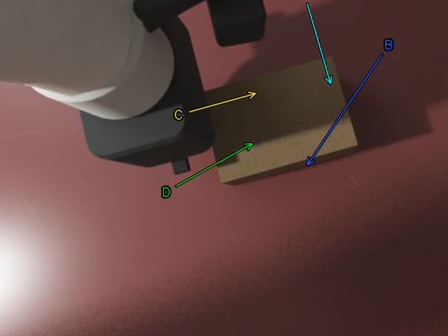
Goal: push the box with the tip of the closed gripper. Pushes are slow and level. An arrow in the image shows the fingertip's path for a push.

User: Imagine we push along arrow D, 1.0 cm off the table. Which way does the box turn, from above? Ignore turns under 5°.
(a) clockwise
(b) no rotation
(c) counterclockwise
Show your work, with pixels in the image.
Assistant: The push goes from (175, 186) to (252, 143).
In the image, it goes mostly right.
The center of mass is at (280, 124).
The push's line passes through the center of mass.
Pushing right, through the center of mass, slides it with almost no turn.
Answer: b
